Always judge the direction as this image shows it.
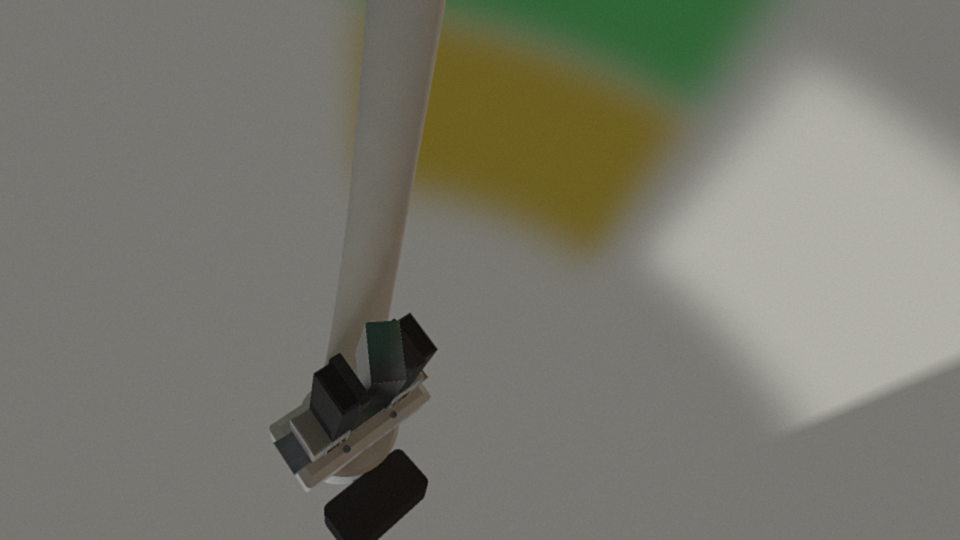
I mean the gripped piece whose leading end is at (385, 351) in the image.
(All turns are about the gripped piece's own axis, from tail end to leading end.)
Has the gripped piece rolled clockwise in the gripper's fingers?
yes
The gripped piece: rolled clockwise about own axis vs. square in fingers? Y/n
yes
